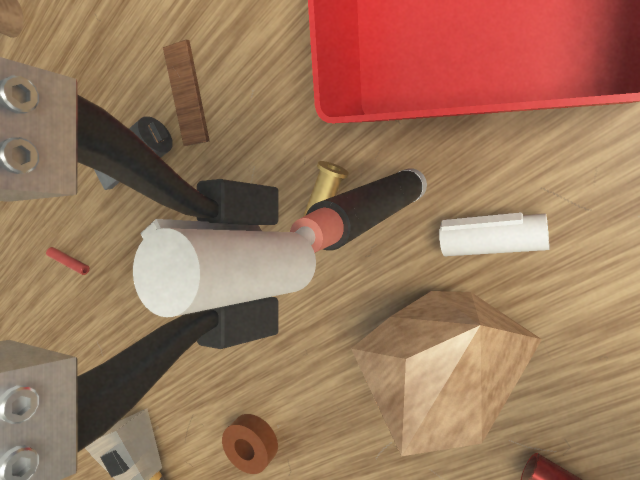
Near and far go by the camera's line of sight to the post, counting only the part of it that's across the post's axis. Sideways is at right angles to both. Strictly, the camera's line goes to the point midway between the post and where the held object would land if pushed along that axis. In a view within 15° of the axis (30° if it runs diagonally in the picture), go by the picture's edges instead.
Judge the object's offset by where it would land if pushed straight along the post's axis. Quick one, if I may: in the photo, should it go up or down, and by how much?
Up, 4.3 mm
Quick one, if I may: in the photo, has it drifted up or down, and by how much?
Down, 4.3 mm
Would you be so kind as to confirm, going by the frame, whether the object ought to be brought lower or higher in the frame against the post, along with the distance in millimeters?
Higher, 4.3 mm
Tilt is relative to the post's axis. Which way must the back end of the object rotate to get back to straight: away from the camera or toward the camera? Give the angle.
Away from the camera, 6°
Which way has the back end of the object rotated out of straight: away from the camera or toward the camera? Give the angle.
Toward the camera, 6°
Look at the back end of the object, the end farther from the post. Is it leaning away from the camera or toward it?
Toward it
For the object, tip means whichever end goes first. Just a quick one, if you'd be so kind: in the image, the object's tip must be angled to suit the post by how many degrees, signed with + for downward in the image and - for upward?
-12°
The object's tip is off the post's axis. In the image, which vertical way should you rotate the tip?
Up
